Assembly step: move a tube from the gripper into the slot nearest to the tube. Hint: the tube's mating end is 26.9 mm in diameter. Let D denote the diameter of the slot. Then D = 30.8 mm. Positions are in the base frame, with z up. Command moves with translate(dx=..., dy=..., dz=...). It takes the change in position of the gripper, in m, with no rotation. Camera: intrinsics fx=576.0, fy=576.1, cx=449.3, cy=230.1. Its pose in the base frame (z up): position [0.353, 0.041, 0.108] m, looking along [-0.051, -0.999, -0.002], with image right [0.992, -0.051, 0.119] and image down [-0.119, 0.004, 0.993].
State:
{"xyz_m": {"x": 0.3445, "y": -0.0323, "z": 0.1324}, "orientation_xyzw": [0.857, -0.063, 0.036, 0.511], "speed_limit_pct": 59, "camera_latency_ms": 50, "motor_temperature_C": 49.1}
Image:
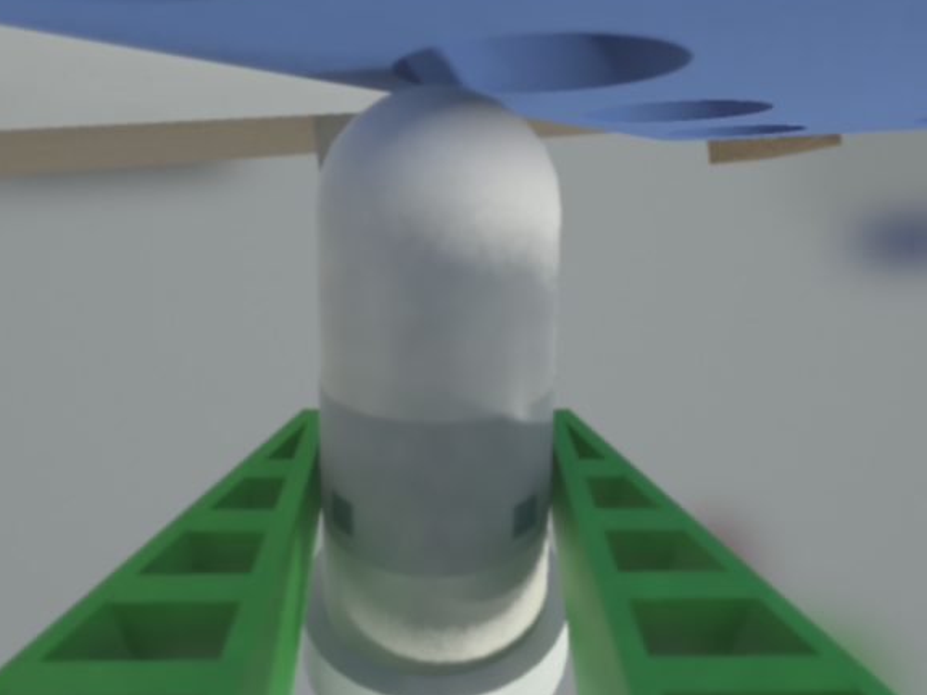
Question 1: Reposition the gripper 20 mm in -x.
translate(dx=-0.0200, dy=0.0000, dz=0.0000)
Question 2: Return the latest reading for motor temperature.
49.1 C
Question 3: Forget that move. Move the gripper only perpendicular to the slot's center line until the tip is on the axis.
translate(dx=0.0104, dy=0.0006, dz=0.0012)
